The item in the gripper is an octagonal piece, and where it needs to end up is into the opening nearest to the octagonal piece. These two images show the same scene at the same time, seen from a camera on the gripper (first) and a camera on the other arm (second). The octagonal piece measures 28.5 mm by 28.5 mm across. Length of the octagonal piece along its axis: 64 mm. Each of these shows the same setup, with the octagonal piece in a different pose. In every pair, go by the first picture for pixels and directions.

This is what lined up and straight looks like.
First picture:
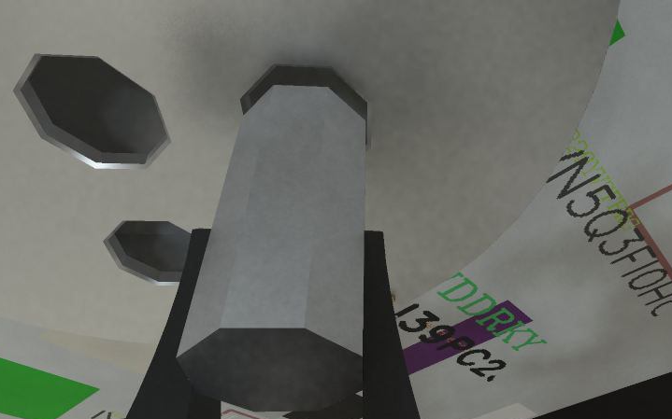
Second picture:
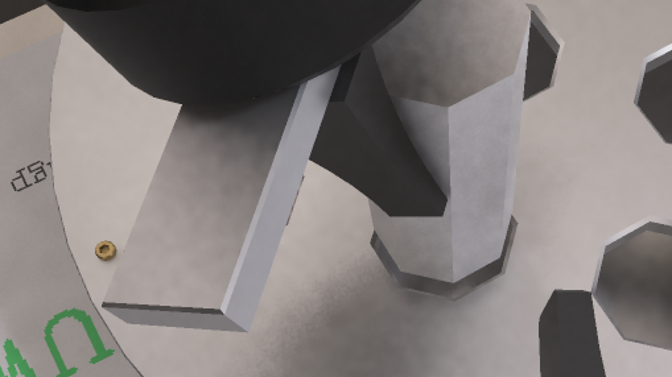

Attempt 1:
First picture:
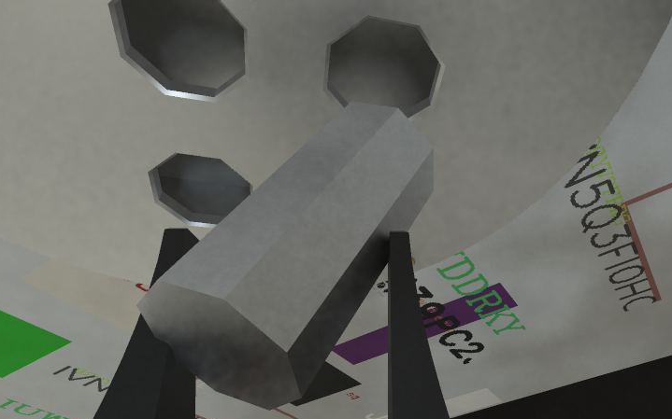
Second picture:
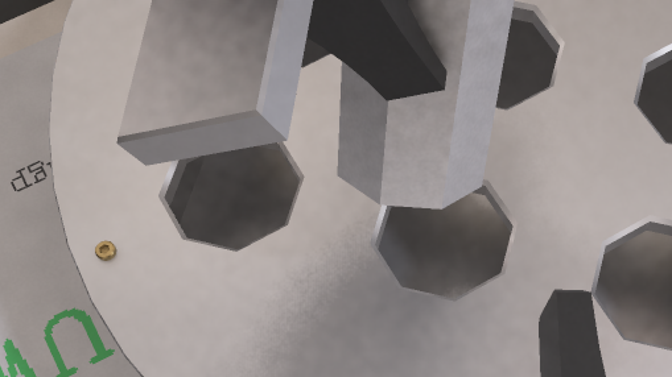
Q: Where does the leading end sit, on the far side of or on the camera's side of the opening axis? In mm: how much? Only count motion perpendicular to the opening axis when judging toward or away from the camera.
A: far side, 6 mm
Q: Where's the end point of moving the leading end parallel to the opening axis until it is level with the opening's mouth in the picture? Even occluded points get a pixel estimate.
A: (378, 100)
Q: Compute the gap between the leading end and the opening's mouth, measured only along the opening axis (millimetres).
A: 27 mm

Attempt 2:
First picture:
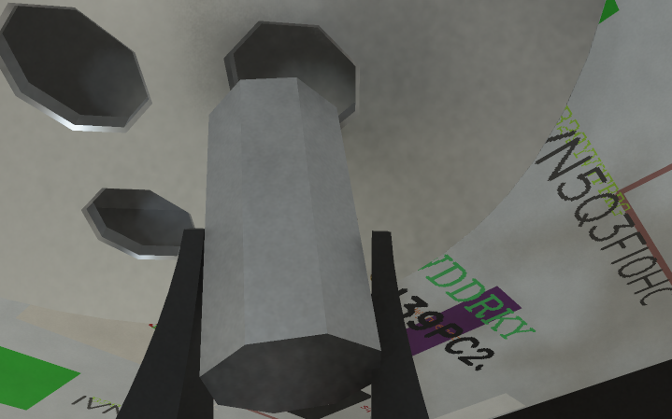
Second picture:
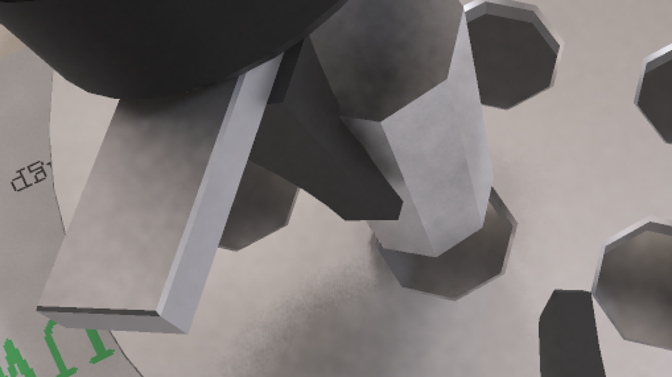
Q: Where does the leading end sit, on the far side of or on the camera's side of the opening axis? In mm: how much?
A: far side, 6 mm
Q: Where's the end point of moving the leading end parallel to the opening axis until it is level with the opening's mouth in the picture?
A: (282, 105)
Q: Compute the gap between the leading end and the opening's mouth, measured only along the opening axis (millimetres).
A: 11 mm

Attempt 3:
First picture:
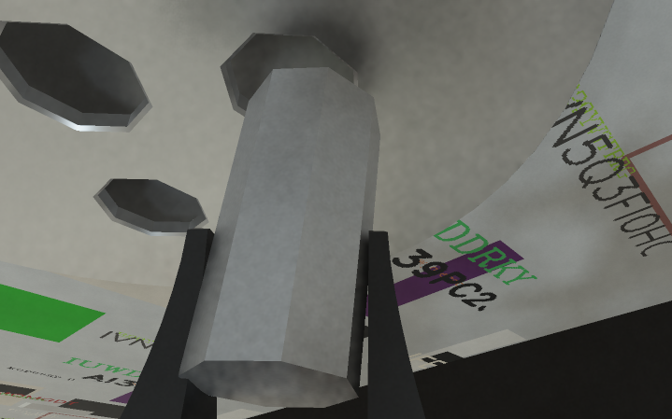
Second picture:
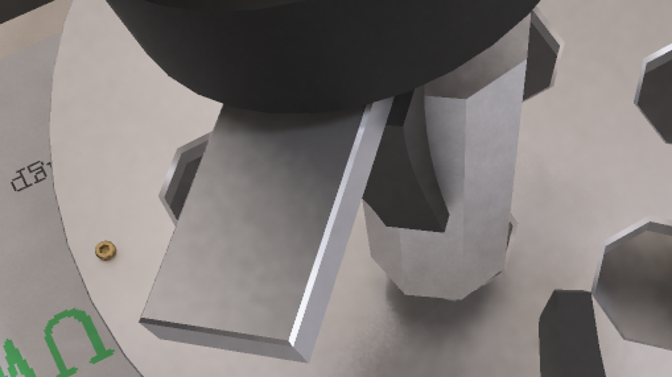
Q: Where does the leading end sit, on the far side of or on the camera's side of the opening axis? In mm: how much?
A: camera's side, 2 mm
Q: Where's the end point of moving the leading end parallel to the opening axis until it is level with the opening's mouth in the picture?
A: (318, 89)
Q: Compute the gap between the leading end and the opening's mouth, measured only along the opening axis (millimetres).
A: 10 mm
